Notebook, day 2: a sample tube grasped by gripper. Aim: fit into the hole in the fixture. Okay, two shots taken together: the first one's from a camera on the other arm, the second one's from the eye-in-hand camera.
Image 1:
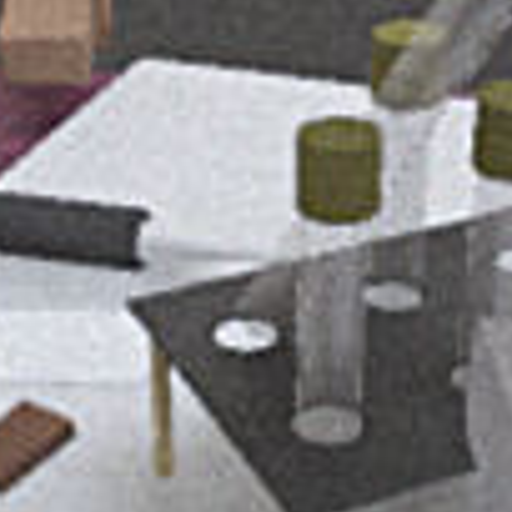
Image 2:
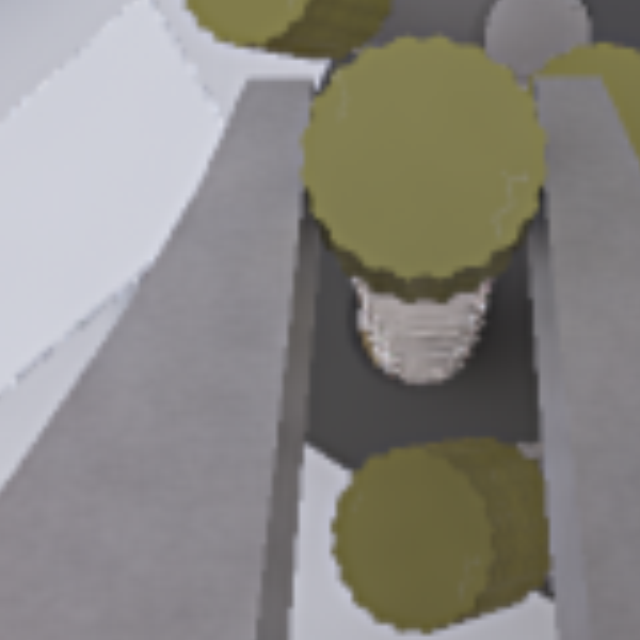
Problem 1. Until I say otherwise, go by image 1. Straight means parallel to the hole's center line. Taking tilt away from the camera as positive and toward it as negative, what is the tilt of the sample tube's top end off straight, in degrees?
-12°
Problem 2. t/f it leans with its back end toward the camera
true
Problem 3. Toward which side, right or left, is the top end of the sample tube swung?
right
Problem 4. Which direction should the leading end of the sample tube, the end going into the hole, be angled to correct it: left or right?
right
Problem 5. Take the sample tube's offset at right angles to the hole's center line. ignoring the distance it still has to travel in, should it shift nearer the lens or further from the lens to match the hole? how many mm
further from the lens, 3.5 mm
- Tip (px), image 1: (261, 322)
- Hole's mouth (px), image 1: (246, 329)
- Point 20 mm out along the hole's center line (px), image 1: (246, 246)
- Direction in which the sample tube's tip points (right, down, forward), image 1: [-0.42, 0.63, 0.65]
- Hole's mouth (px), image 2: (403, 321)
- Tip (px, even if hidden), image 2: (423, 330)
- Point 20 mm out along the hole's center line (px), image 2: (314, 324)
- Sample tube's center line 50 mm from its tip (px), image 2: (423, 273)
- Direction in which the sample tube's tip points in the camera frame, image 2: [0.01, 0.19, 0.98]
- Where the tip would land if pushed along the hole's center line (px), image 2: (439, 329)
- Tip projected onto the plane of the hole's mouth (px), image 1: (261, 338)
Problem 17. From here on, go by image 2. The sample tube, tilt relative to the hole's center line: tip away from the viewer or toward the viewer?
Away
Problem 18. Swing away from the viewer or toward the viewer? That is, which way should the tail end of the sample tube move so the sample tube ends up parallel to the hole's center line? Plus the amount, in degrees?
Away, 28°
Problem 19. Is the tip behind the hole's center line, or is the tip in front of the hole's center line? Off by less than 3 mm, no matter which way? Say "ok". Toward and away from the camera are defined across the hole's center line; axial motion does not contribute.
In front
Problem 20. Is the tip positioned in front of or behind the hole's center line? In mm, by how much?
In front, 4.6 mm
